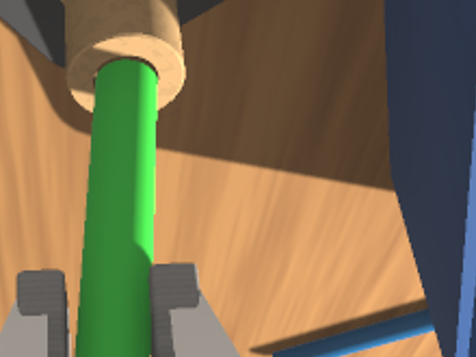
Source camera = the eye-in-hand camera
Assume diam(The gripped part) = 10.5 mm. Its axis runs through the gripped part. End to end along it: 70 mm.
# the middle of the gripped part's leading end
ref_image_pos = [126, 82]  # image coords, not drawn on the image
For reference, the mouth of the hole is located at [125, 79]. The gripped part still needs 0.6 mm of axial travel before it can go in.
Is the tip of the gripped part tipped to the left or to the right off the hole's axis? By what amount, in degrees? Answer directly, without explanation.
right, 5°
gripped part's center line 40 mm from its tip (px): [116, 281]
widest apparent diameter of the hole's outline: 66 px
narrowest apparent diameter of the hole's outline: 47 px
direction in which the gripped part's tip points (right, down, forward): [0.08, -0.83, 0.56]
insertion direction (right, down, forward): [-0.02, -0.83, 0.56]
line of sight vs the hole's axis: 45°
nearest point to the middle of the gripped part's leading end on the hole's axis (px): [125, 82]
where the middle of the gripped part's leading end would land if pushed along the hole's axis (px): [126, 79]
